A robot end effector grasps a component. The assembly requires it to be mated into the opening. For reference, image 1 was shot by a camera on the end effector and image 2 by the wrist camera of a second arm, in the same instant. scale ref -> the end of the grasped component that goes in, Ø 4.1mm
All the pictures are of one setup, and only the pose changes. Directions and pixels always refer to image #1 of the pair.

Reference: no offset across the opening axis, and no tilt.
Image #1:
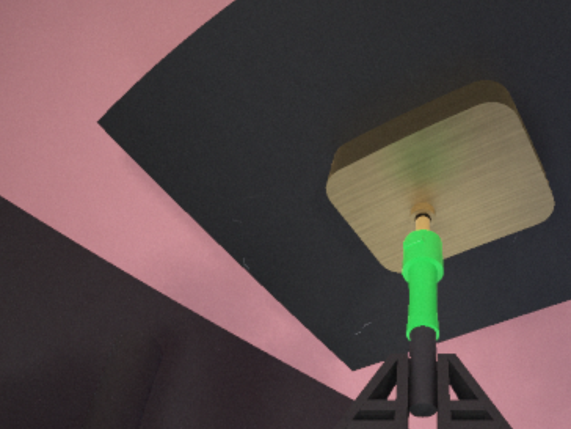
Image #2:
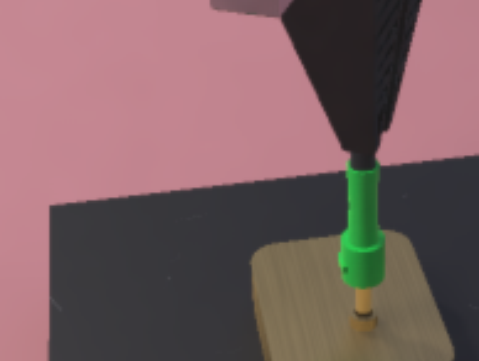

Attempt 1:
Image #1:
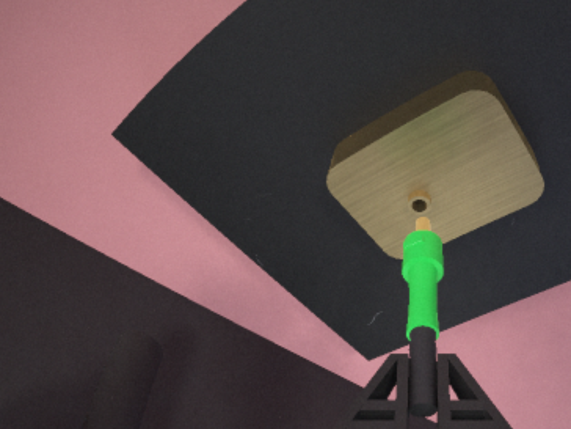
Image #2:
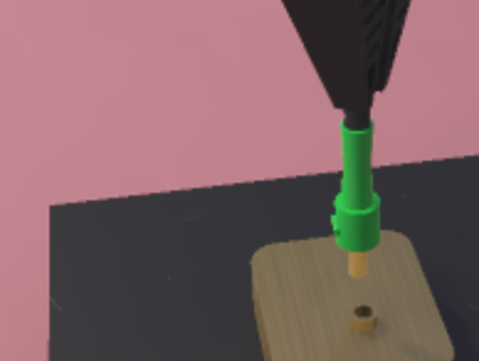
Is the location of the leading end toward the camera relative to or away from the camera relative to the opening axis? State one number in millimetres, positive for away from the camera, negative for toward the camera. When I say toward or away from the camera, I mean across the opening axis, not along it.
-1.8
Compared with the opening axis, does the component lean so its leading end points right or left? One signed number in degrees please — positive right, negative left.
0
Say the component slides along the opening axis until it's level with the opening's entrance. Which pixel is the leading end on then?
(422, 201)

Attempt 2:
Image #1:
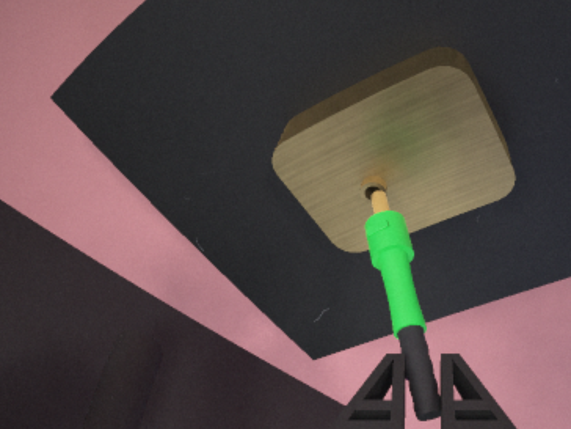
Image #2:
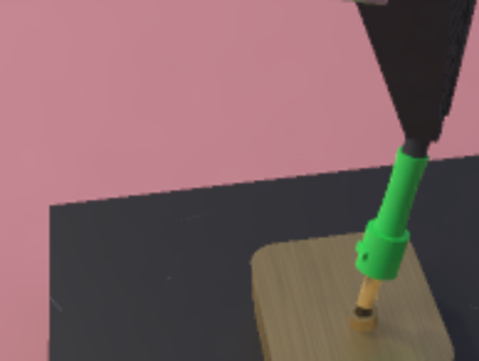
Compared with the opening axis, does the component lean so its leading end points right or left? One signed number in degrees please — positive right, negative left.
-14
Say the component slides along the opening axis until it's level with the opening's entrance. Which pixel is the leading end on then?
(378, 193)
